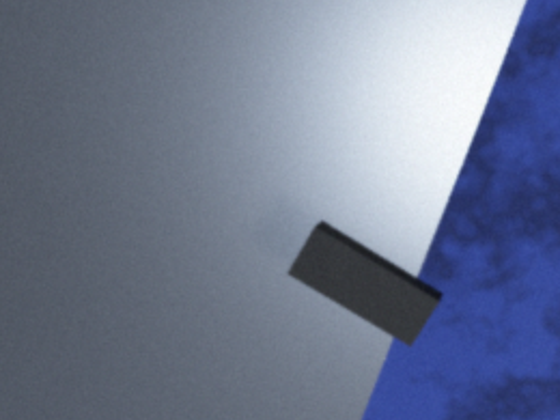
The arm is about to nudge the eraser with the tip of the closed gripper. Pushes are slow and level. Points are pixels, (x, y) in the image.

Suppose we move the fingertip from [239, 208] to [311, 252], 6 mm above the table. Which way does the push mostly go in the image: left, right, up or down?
right

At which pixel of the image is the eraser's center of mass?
[366, 283]

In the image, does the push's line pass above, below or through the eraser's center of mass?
Through it

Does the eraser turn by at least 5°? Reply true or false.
false
